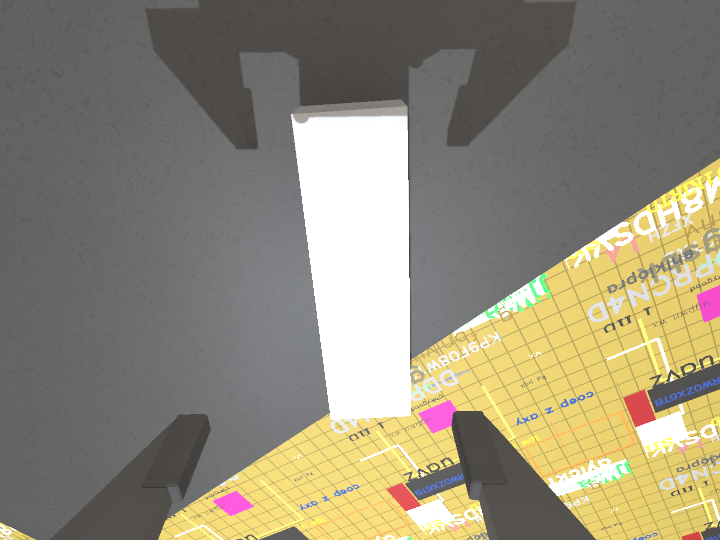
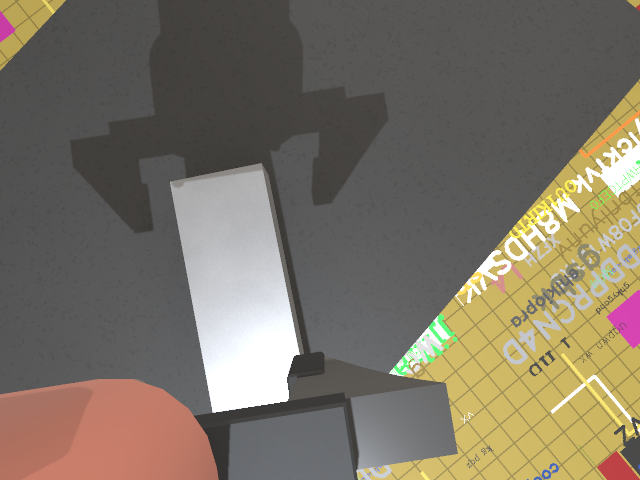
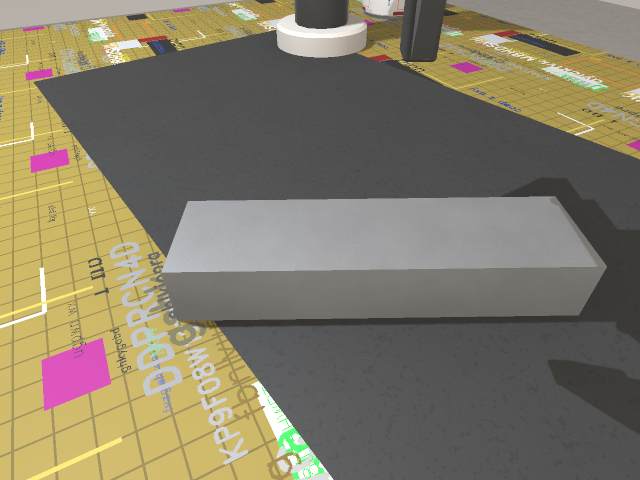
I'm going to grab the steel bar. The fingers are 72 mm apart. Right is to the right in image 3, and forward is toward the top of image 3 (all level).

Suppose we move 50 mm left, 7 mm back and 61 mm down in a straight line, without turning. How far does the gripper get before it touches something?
All the way
